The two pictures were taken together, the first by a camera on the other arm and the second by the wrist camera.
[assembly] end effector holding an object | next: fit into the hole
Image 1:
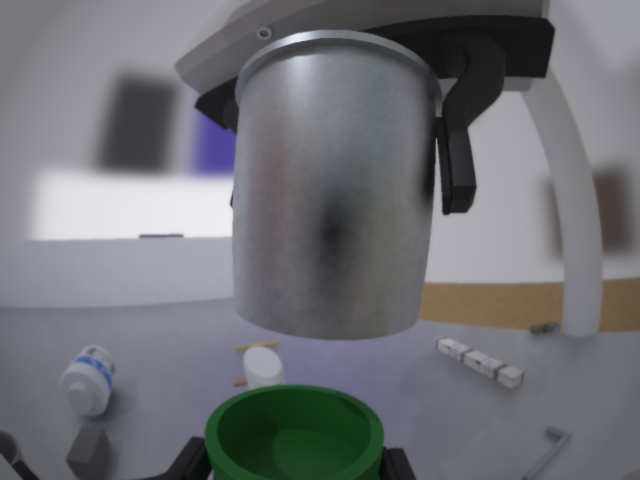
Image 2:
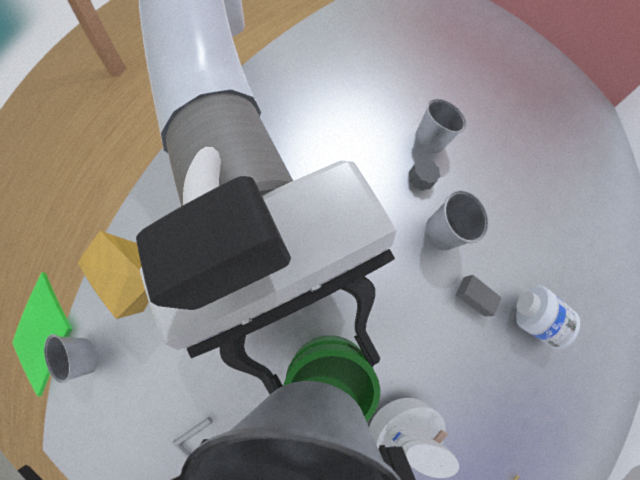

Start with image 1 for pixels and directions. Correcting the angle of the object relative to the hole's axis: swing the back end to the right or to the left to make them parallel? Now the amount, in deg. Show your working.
Leading end at (326, 307)
30 mm back along its center line: (335, 163)
If it were straight, that would be at (328, 163)
The difference has a component of 6.5 px to the right
At about 4.75 px/mm, that's 6.5 / 4.75 = 1.4 mm
Its back end leans asin(1.4 / 30) = 3° that way, so its leading end points to the left
Answer: 3° left

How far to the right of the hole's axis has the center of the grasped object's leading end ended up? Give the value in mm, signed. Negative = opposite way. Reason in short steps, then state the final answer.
Leading end at (326, 307), hole at (293, 425)
Gap along the axis ≈ 33.2 mm
Pushed straight in, it lands at (323, 432)
Its miss has a component of 30.0 px to the right
Scale that way ≈ 4.03 px/mm
Offset = 30.0 / 4.03 = 7.4 mm
Answer: 7.4

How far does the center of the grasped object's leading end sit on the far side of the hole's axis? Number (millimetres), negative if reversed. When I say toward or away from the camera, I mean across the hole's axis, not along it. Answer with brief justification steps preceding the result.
Image 1: leading end at (326, 307), hole at (293, 425)
Image 2: leading end at (310, 428), hole at (331, 395)
Let g be the gap along the axis, d the offset away from image 1's camera, and s the offset to the right in image 1
s ≈ 7.4 mm
In image 1 it looks 23.3 mm out along the axis: 0.77 g + 0.63 d - 0.04 s = 23.3
In image 2 it looks 11.8 mm out along the axis: 0.35 g + 0.85 d + 0.4 s = 11.8
Solving: g = 33.4 mm, d = -3.3 mm
Answer: -3.3
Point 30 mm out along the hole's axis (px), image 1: (291, 318)
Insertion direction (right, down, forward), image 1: [-0.02, 1.00, -0.04]
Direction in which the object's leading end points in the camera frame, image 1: [-0.06, 1.00, -0.03]
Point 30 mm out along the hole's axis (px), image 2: (334, 422)
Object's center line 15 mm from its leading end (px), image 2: (305, 450)
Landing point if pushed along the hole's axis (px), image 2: (314, 397)

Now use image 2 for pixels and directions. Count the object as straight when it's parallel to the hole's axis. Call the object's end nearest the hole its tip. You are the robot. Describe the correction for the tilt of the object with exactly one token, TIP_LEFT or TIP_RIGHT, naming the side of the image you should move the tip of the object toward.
TIP_LEFT

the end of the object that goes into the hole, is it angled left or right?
right
